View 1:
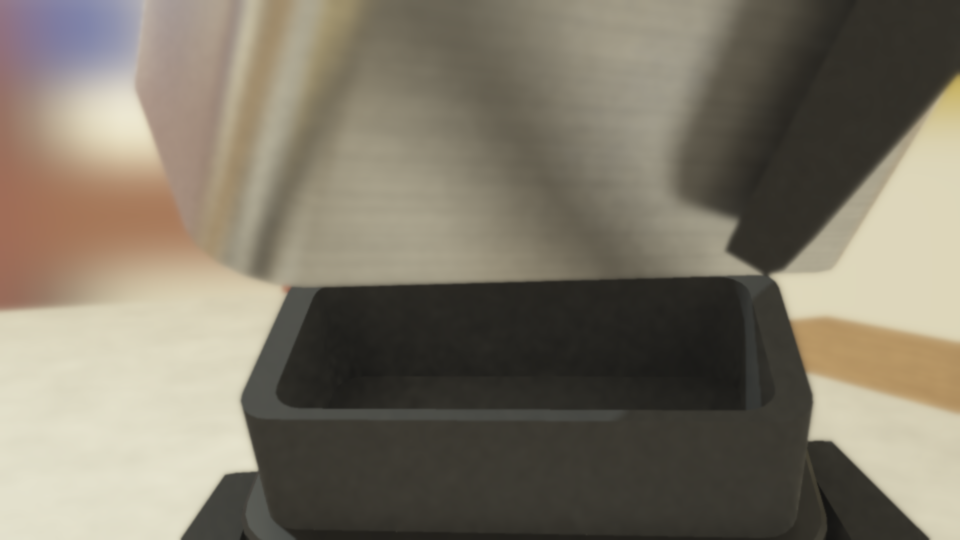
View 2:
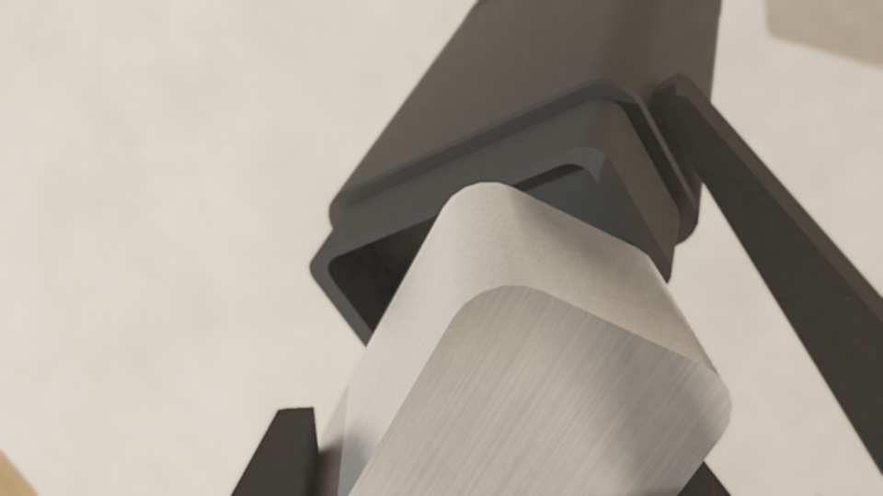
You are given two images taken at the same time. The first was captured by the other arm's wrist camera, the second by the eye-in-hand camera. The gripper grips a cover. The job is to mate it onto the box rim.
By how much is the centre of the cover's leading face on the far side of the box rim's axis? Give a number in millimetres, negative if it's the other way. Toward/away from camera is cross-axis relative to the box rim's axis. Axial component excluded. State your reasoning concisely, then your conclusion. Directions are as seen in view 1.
View 1: leading end at [514, 171], box rim at [522, 337]
View 2: leading end at [462, 399], box rim at [477, 272]
Let g be the gap along the axis, d the offset away from view 1's camera, and s the offset to the right in view 1
s ≈ 0.1 mm
In view 1 it looks 14.6 mm out along the axis: 0.8 g + 0.59 d = 14.6
In view 2 it looks 17.1 mm out along the axis: 0.63 g - 0.45 d - 0.63 s = 17.1
Solving: g = 22.8 mm, d = -6.2 mm
Final answer: -6.2
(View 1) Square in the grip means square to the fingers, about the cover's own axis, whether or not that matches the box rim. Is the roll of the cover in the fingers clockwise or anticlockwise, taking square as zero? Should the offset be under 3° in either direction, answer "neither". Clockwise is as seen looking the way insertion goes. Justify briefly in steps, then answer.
Across its leading end, its midline runs from [157, 156] to [760, 181]
Square in the fingers, that would run from [264, 283] to [655, 108]
So it's rolled about 29° clockwise
Final answer: clockwise
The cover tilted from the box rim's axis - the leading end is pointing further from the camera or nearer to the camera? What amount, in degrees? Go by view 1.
1° further
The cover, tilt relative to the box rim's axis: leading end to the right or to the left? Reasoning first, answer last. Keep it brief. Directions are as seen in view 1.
Leading end at [514, 171]
10 mm back along its center line: [553, 69]
If it were straight, that would be at [508, 62]
The difference has a component of 44.6 px to the right
At about 12.14 px/mm, that's 44.6 / 12.14 = 3.7 mm
Its tail end leans asin(3.7 / 10) = 22° that way, so its leading end points to the left
Final answer: left
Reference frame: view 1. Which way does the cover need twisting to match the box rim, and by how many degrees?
Clockwise, 31°
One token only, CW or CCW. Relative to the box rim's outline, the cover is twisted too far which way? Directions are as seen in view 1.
CCW
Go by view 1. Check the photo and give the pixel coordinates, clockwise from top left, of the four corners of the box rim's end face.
[295, 273], [773, 268], [822, 422], [229, 418]
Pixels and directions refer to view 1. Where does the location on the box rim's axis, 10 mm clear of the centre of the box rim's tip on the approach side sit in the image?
[518, 257]
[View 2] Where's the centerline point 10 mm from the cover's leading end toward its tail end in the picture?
[466, 442]
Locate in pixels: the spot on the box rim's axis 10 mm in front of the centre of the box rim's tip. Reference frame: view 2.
[460, 311]
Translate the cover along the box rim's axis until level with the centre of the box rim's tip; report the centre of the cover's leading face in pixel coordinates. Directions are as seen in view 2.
[500, 300]
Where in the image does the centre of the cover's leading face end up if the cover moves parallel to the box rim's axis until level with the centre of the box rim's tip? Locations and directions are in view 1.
[525, 374]
